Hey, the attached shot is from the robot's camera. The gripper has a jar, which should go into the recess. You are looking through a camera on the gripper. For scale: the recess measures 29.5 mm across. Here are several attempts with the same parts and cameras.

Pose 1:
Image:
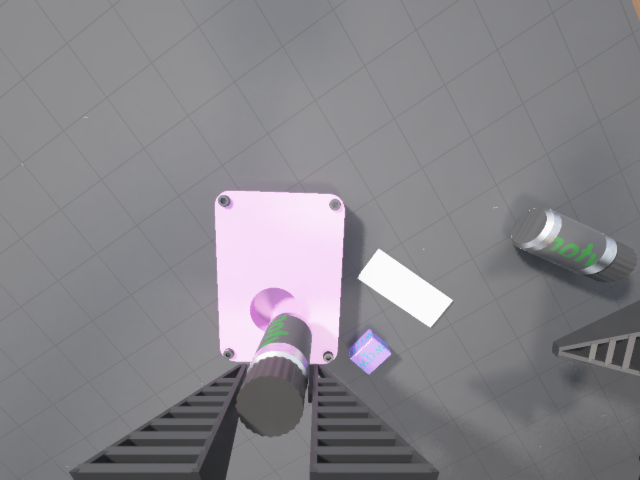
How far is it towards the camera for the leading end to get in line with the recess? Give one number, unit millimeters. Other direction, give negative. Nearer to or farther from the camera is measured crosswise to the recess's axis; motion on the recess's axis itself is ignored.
4.5
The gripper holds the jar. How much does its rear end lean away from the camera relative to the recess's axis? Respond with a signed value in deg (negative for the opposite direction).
-2
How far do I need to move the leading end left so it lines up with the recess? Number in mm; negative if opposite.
11.9
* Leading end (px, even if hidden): (289, 332)
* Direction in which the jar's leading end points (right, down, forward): [0.02, -0.13, 0.99]
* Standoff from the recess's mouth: 10.3 mm

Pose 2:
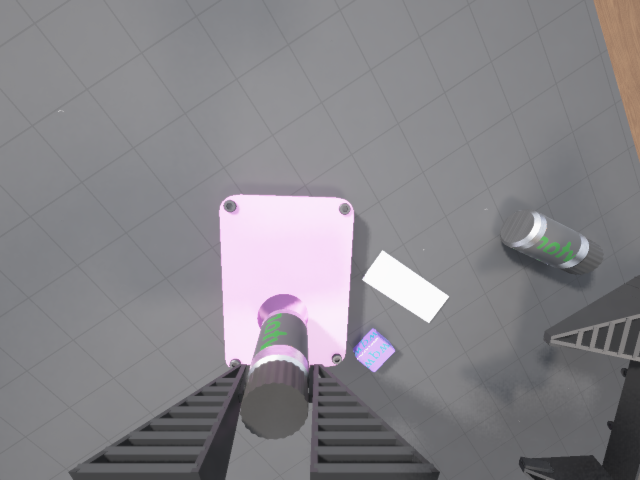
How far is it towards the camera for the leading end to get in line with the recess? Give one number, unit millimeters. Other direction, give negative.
2.6
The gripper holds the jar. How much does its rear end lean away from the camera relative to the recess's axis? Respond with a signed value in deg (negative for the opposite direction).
1
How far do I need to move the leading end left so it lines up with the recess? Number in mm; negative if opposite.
0.9
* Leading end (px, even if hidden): (284, 328)
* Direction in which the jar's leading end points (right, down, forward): [-0.07, -0.21, 0.98]
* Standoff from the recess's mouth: 7.3 mm

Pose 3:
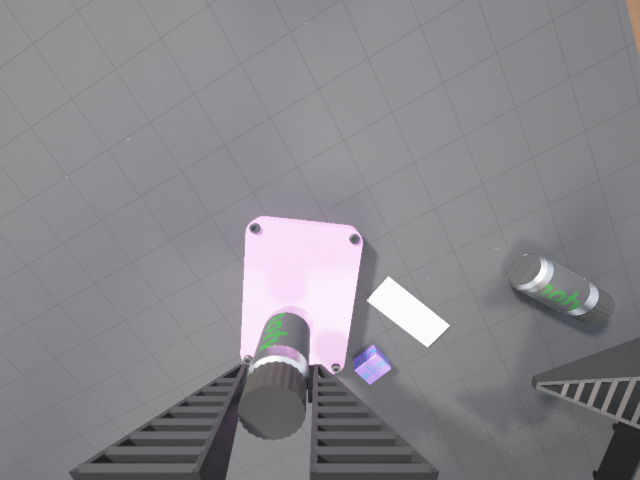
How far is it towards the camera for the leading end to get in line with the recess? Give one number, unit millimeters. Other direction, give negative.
-15.1
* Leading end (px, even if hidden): (287, 327)
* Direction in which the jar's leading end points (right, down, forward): [-0.02, -0.23, 0.97]
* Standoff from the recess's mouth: 25.3 mm

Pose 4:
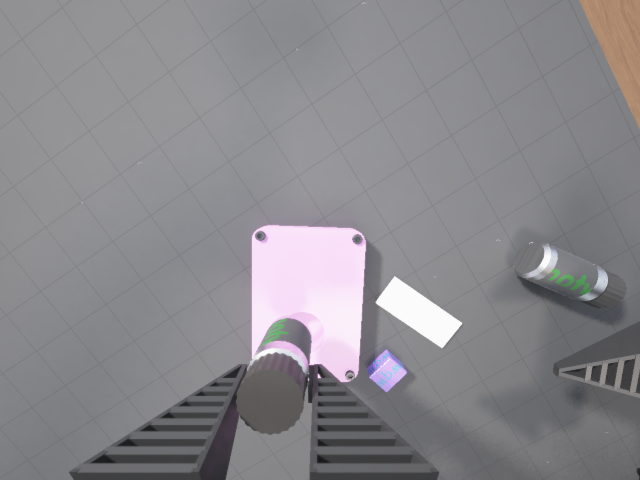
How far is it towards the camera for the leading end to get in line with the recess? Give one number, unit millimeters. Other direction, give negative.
-9.7
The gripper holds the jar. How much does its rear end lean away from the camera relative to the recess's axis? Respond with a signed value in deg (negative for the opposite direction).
-4
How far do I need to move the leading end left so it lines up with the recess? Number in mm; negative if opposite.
-7.0
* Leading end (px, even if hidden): (289, 336)
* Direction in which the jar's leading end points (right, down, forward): [0.01, -0.06, 1.00]
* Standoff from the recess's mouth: 24.4 mm

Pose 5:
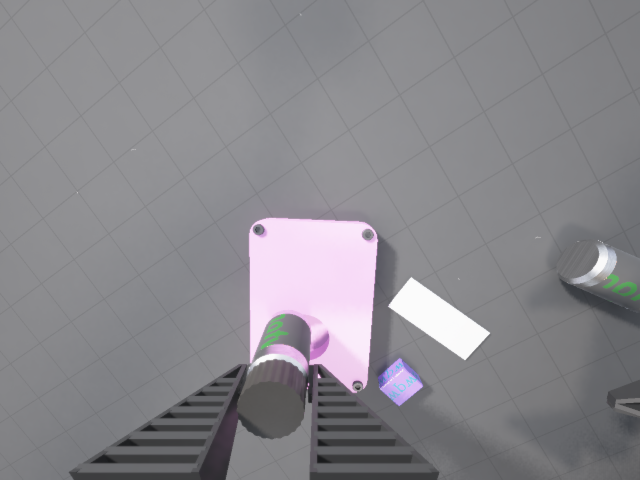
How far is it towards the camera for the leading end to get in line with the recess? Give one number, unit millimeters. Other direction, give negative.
-7.3
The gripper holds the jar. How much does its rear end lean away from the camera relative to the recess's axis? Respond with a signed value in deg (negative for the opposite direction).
0
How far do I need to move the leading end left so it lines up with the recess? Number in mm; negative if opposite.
-10.2
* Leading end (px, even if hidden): (288, 329)
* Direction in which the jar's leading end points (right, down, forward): [0.00, -0.19, 0.98]
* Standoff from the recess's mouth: 9.1 mm

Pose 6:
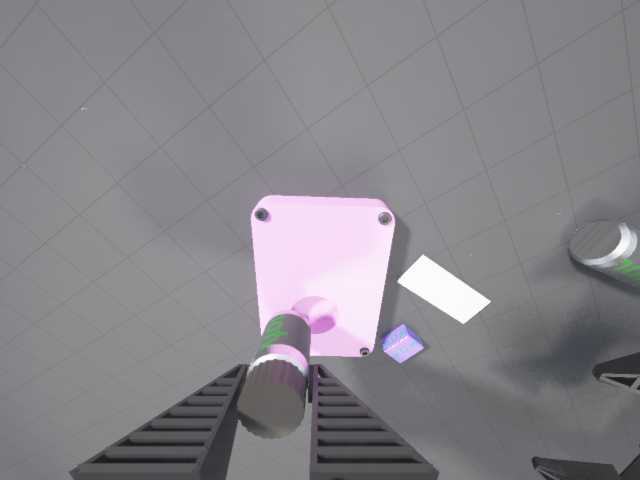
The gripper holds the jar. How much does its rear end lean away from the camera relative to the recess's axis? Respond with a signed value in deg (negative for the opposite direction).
-15
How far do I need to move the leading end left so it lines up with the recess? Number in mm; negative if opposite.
-14.1
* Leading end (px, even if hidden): (288, 329)
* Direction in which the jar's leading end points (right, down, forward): [0.00, -0.19, 0.98]
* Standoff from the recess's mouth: 11.9 mm

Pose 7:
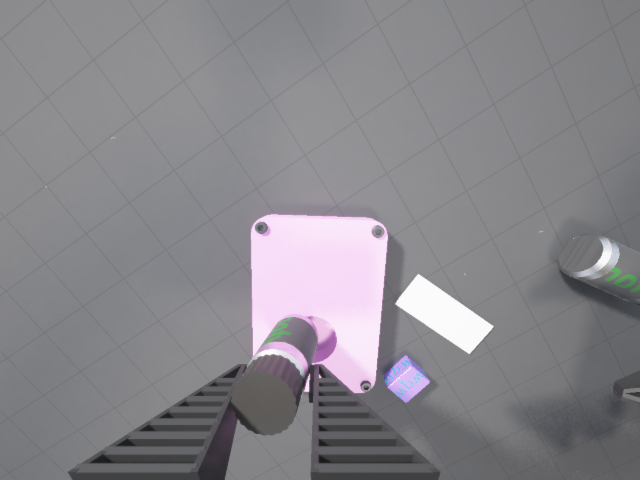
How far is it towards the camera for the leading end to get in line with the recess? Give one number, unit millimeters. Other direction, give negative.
-3.7
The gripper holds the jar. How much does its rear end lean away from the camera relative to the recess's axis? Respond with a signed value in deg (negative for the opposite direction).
-5
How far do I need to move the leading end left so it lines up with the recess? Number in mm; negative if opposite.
-8.5
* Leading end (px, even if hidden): (296, 334)
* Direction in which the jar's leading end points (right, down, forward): [0.12, -0.09, 0.99]
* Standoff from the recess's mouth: 1.8 mm

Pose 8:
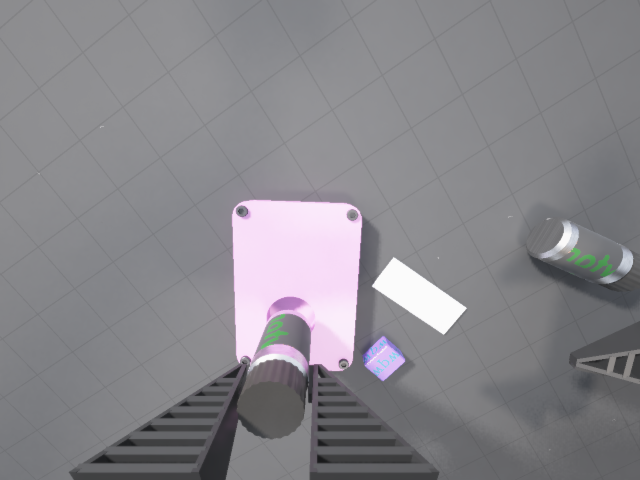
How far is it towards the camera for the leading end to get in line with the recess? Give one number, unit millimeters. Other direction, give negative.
0.0
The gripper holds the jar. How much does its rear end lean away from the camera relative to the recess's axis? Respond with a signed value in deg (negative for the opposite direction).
0
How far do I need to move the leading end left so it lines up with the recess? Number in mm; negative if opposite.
0.0
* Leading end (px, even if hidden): (288, 329)
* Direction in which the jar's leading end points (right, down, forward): [0.00, -0.19, 0.98]
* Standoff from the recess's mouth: 10.8 mm
